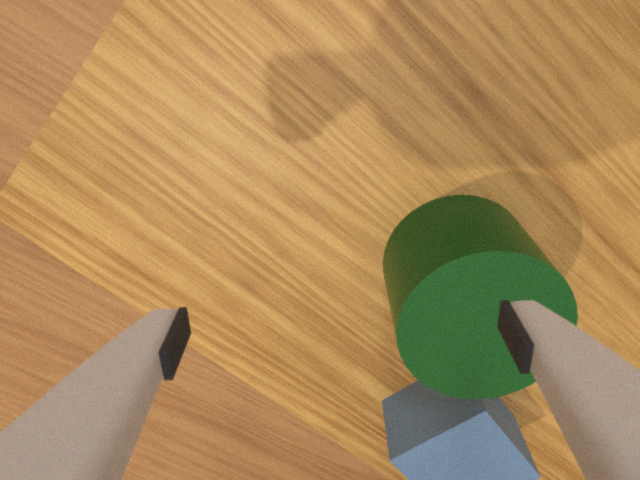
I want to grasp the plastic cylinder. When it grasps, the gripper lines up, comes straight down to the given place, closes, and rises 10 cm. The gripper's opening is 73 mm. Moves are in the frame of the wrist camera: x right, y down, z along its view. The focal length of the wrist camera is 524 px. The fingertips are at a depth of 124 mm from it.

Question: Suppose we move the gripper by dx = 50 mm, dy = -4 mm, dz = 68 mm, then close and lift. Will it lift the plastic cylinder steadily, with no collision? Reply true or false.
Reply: true

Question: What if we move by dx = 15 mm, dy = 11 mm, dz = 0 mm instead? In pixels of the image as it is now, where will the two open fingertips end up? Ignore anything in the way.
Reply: [252, 364] and [561, 359]

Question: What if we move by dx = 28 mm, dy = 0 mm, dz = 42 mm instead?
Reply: [310, 299] and [541, 294]
